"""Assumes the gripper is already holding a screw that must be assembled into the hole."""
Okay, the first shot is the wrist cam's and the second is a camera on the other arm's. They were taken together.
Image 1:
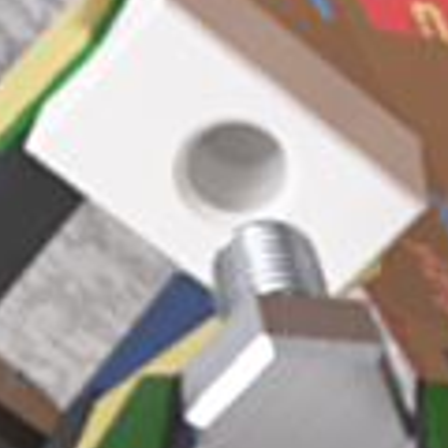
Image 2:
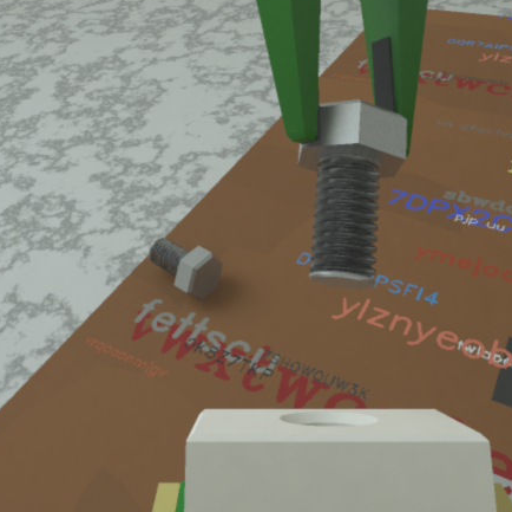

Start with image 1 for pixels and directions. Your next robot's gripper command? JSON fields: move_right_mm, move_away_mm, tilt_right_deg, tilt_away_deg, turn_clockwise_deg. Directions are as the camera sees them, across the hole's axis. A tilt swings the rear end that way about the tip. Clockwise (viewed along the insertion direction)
{"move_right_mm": -5.6, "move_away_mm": 0.1, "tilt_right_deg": -9, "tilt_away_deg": 1, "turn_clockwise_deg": 0}
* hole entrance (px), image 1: (236, 174)
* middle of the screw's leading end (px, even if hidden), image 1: (264, 264)
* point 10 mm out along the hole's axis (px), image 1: (233, 203)
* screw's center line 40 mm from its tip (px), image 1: (305, 429)
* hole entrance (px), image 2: (328, 418)
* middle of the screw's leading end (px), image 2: (341, 282)
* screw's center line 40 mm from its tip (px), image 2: (352, 122)
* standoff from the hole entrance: 27.8 mm
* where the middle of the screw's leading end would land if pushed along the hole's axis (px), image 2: (347, 416)
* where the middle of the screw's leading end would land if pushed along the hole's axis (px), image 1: (271, 177)
